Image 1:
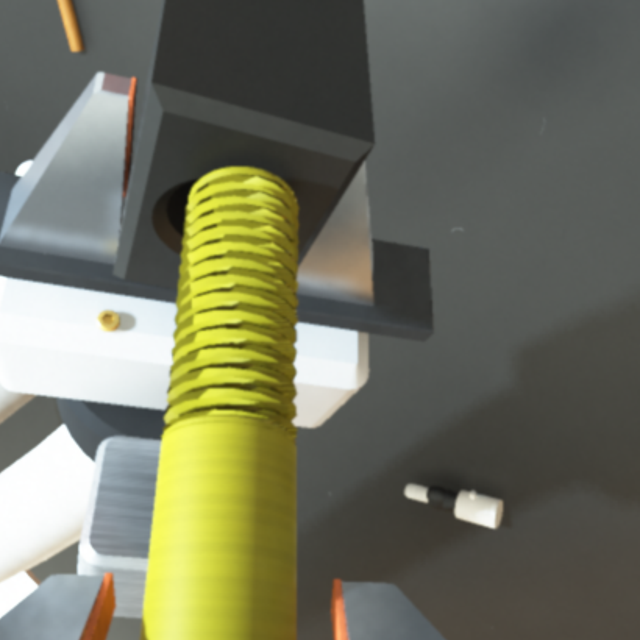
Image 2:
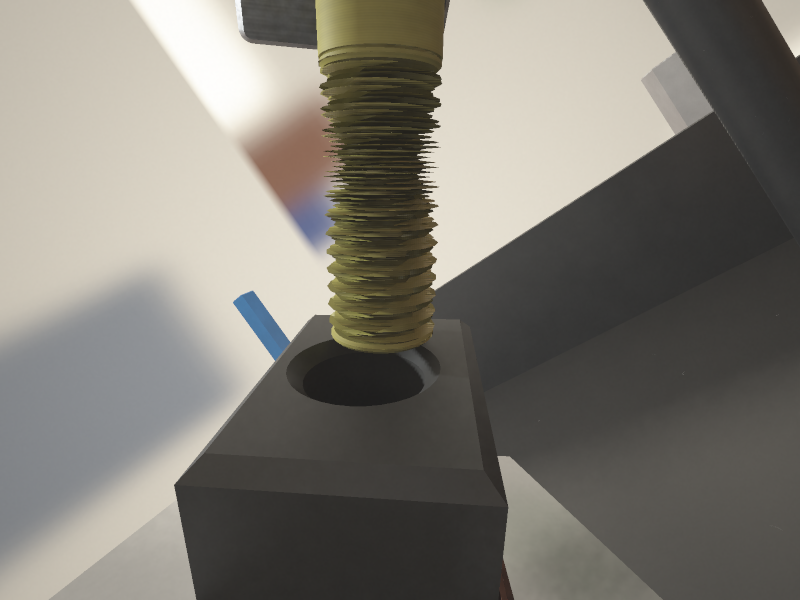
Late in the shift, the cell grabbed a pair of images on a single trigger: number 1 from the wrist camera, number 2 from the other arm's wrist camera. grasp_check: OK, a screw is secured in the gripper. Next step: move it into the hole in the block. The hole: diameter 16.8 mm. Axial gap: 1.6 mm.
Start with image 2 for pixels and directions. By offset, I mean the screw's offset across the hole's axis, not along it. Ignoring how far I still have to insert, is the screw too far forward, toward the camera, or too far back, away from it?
It's too far back.
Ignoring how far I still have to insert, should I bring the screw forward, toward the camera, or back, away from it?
I should bring it forward.
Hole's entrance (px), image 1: x=219, y=225
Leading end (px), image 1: x=243, y=203
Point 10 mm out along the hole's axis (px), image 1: x=215, y=279
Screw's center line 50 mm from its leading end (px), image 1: x=222, y=566
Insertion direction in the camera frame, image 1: [0.03, -0.87, 0.49]
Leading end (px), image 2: x=382, y=333
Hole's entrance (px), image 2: x=364, y=364
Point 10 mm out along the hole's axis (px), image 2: x=362, y=294
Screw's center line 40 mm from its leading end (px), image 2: x=380, y=32
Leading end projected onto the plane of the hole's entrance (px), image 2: x=382, y=342
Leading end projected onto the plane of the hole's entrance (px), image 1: x=243, y=195
